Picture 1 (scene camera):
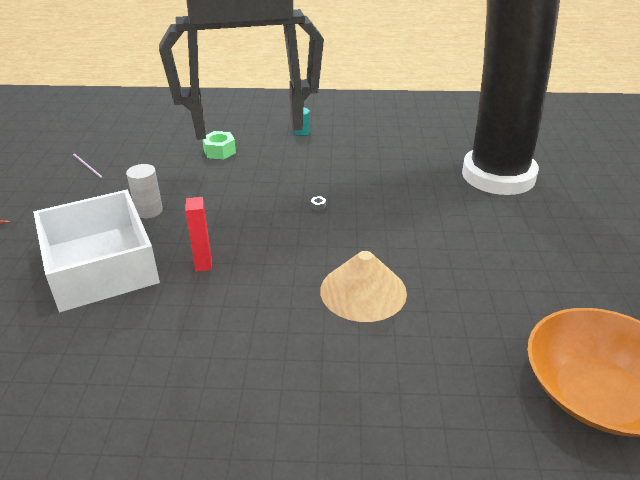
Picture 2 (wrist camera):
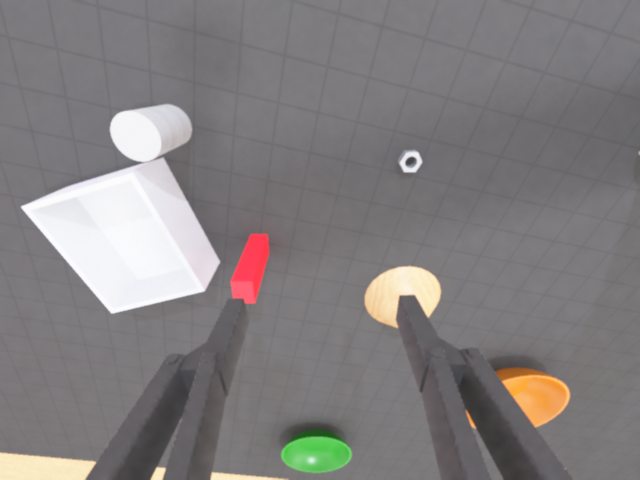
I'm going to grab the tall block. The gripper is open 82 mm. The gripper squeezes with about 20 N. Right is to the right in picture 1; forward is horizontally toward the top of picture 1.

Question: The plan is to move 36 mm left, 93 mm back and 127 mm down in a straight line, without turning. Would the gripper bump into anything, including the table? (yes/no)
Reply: yes
